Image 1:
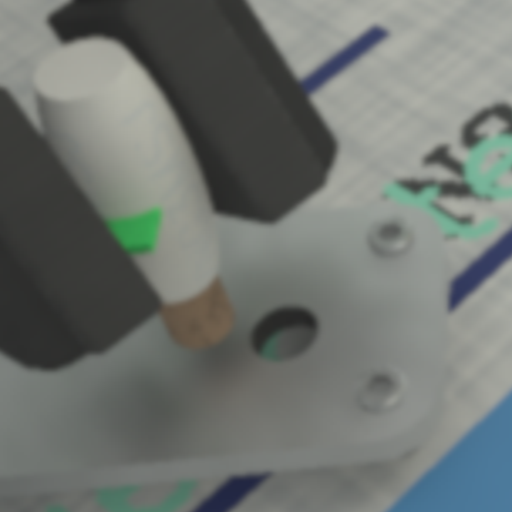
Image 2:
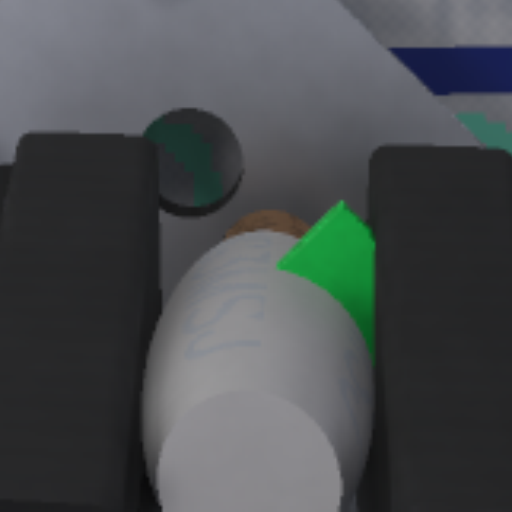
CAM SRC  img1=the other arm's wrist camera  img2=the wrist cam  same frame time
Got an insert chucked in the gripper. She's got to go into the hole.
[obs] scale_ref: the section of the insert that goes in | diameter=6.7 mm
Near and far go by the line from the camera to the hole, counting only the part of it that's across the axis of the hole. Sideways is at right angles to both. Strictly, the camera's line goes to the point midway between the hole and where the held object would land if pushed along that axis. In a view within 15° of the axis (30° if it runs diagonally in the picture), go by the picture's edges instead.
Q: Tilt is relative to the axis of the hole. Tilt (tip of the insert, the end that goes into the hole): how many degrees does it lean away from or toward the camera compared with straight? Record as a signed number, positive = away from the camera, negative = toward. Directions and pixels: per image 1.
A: -2°

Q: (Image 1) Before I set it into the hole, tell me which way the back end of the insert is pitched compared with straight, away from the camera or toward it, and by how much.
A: Away from the camera by 2°

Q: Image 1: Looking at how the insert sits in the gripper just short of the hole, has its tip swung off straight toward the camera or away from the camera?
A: Its tip has swung 2° toward the camera.

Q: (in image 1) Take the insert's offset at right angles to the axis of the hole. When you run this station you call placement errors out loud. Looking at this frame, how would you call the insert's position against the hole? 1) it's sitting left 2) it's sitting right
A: 1

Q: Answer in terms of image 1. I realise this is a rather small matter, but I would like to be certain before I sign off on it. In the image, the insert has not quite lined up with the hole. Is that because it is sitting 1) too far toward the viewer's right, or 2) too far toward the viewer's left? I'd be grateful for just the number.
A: 2

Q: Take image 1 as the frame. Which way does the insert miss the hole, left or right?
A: left
